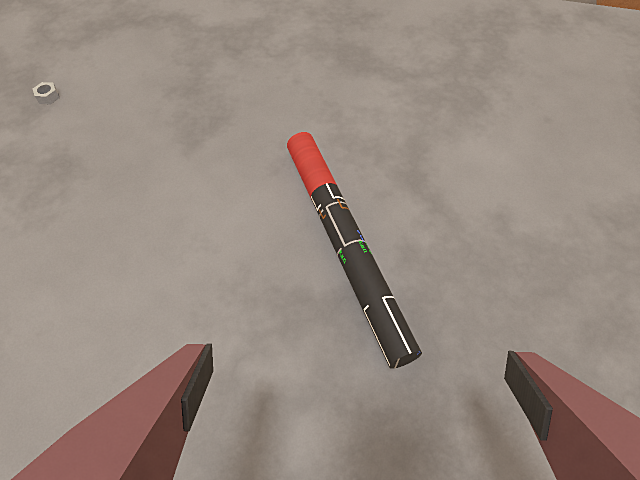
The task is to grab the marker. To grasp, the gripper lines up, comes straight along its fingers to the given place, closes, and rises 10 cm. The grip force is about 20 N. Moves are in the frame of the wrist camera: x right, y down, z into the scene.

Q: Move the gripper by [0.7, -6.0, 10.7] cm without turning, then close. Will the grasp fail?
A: Yes

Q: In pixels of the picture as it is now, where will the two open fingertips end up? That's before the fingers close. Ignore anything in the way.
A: [274, 182] and [438, 186]

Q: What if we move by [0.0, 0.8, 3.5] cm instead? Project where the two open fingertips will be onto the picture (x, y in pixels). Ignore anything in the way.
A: [233, 356] and [466, 362]

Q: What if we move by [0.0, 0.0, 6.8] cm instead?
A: [248, 318] and [444, 323]

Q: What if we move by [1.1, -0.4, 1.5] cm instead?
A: [258, 332] and [522, 339]

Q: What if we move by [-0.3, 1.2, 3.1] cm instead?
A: [223, 372] and [461, 377]

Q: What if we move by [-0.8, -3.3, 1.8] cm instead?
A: [198, 238] and [456, 244]
